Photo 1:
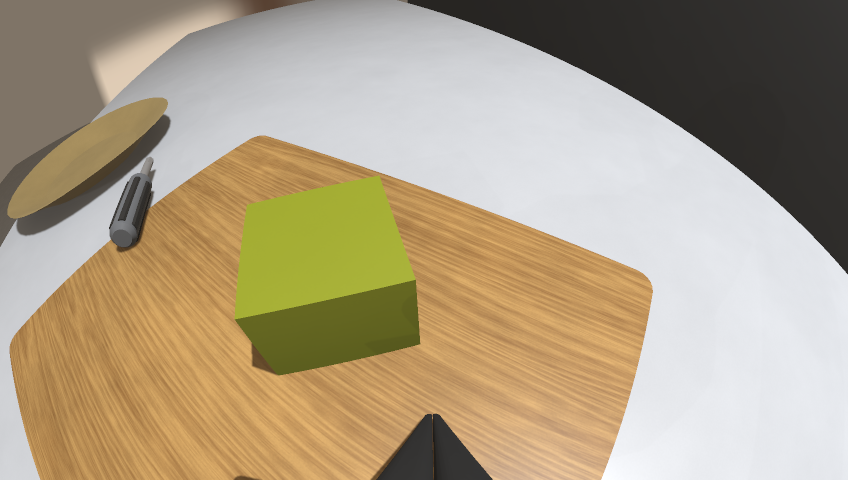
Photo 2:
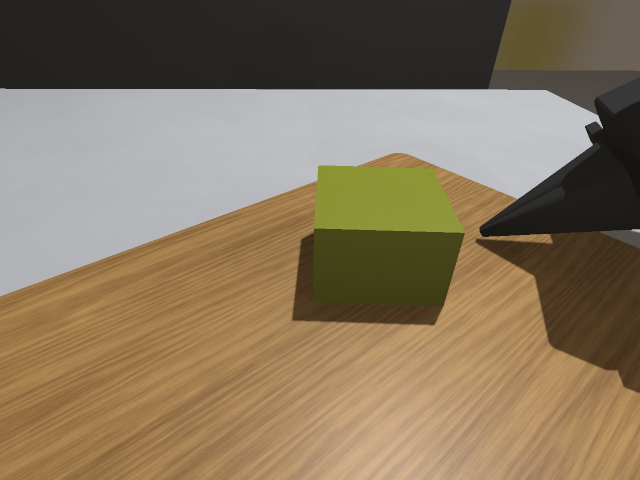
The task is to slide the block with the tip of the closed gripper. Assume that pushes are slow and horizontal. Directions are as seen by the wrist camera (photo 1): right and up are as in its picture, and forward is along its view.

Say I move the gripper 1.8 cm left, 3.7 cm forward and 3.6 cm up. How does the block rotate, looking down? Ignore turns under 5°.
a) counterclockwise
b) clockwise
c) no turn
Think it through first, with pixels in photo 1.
The push goes from (432, 418) to (386, 296).
In photo 1, it goes mostly up.
The center of mass is at (327, 273). Projected to the push's height, it's at (335, 295).
The push's line passes right of the center of mass.
Pushing up, right of the center of mass, turns it counterclockwise.
Answer: a
